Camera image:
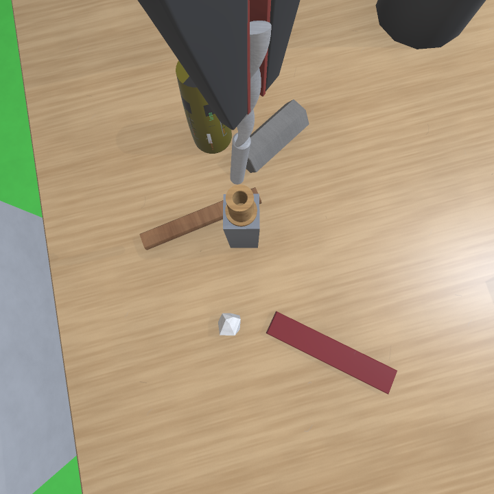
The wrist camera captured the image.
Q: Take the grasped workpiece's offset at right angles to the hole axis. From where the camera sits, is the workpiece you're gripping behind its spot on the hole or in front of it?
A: Behind
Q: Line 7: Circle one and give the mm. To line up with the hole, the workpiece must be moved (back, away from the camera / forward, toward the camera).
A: Forward, toward the camera, 2.1 mm
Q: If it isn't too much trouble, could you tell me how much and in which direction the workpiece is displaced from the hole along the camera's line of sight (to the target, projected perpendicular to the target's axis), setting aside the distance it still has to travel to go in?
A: 2.1 mm away from the camera
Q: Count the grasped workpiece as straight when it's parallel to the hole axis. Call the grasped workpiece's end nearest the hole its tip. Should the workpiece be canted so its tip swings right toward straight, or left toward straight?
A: Right
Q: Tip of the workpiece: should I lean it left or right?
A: Right.
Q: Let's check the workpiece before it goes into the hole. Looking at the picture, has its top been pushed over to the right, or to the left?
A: Right
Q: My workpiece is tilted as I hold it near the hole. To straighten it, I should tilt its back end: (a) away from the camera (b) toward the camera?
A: a
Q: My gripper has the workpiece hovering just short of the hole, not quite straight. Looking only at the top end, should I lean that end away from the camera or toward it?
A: Away from the camera.
